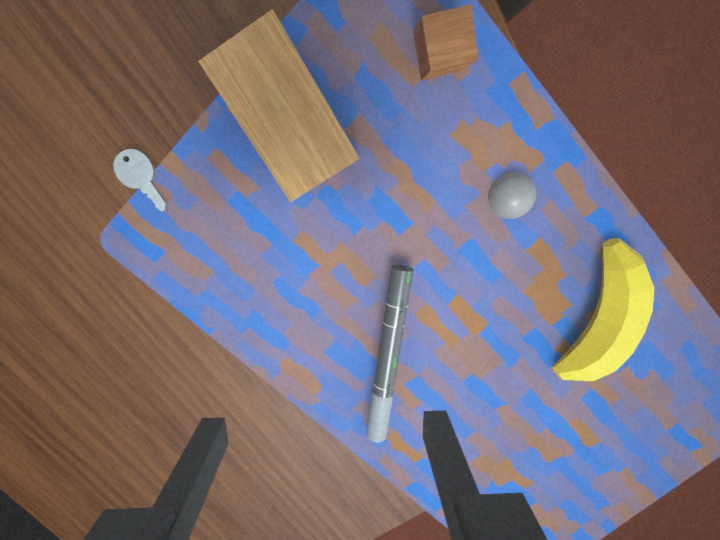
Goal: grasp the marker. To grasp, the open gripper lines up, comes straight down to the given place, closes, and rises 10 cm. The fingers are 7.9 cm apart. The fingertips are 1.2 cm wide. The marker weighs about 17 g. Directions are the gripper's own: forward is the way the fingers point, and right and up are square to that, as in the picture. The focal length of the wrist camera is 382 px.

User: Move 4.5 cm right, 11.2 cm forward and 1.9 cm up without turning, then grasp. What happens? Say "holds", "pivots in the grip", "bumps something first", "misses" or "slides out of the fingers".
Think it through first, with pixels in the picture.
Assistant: Open fingertips: (340, 291) and (457, 289)
Their height above the table: 2.2 cm
Way in: clear.
Between the pads: nothing. They close 0.6 cm short of it.
Answer: misses

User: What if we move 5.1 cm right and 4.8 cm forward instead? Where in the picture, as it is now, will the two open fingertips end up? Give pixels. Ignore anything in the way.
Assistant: (352, 365) and (501, 361)

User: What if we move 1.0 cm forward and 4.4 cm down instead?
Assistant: (243, 497) and (415, 490)

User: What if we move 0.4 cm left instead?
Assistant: (216, 430) and (412, 423)

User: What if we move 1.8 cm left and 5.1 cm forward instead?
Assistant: (221, 366) and (371, 361)

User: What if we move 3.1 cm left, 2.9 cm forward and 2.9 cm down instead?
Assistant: (187, 441) and (347, 435)

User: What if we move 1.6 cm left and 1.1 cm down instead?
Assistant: (190, 454) and (383, 447)

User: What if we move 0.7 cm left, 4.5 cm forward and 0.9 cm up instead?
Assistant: (237, 354) and (392, 350)

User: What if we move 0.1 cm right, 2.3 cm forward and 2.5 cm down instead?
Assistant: (248, 441) and (412, 435)
